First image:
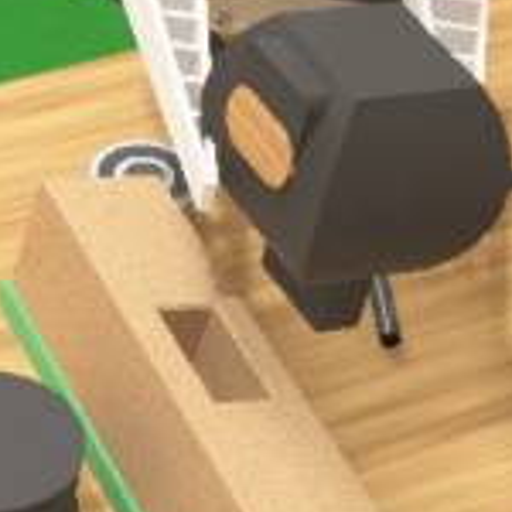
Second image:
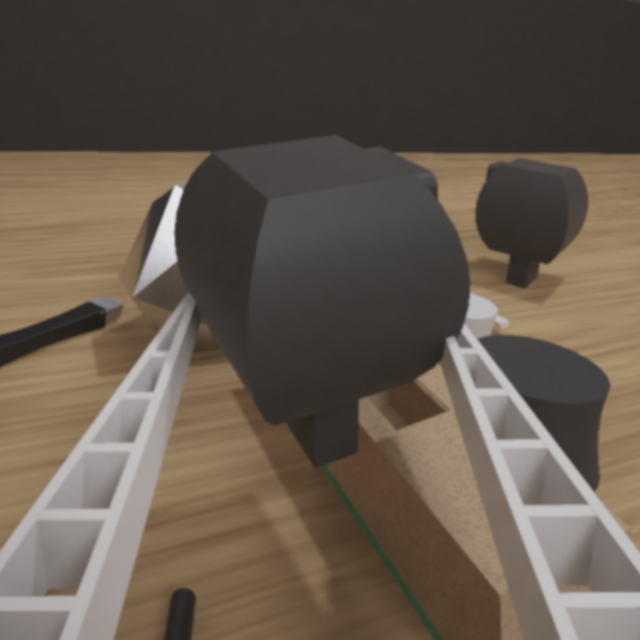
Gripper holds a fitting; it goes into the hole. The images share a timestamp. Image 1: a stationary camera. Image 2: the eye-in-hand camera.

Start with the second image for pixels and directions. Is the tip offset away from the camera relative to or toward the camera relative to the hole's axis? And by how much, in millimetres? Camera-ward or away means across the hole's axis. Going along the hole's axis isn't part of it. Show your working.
The second image: tip at [310, 425], hole at [390, 386]
The first image: tip at [308, 296], hole at [215, 351]
Let g be the gap along the axis, d the offset away from the second image's camera, and s the offset to the right in the second image
s ≈ -23.1 mm
In the second image it looks -9.1 mm out along the axis: 0.83 g + 0.56 d + 0.04 s = -9.1
In the first image it looks 21.0 mm out along the axis: 0.81 g - 0.57 d - 0.14 s = 21.0
Solving: g = 5.7 mm, d = -23.1 mm
Final answer: toward, 23.1 mm
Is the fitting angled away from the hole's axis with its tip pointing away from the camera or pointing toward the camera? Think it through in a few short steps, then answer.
If it were straight, the fitting would be seen about 54° from end-on
It's seen about 52° from end-on
Its tail end leans 54 - 52 = 2° toward the camera, so its tip points away from the camera
Final answer: away
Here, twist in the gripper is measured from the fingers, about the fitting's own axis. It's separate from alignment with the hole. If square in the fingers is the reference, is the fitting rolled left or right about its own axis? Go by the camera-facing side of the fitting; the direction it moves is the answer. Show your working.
Across its tip, its midline runs from [291, 432] to [330, 419]
Square in the fingers, that would run from [289, 425] to [332, 425]
So it's rolled about 25° right
Final answer: right
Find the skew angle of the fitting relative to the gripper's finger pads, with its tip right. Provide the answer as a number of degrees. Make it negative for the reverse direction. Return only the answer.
0
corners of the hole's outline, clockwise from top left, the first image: [158, 308], [215, 305], [273, 395], [215, 400]
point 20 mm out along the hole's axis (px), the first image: [239, 288]
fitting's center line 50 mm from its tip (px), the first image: [356, 129]
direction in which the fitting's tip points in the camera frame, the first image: [-0.15, 0.78, 0.61]
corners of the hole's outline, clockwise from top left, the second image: [341, 366], [385, 351], [446, 409], [396, 428]
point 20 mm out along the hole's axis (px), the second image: [386, 325]
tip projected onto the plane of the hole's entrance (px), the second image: [312, 443]
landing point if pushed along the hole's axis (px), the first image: [301, 313]
